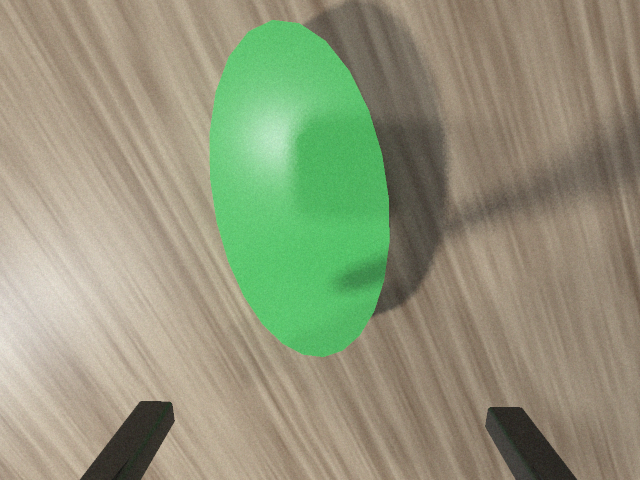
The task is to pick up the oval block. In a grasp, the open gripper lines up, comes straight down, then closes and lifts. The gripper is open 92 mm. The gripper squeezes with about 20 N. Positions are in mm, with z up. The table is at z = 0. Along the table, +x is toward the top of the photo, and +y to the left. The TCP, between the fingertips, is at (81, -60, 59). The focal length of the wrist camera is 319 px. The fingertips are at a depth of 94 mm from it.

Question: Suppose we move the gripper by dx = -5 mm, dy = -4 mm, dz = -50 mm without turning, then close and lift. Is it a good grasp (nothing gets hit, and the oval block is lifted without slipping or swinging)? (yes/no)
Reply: no

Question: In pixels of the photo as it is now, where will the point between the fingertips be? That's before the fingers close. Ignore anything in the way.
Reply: (336, 335)
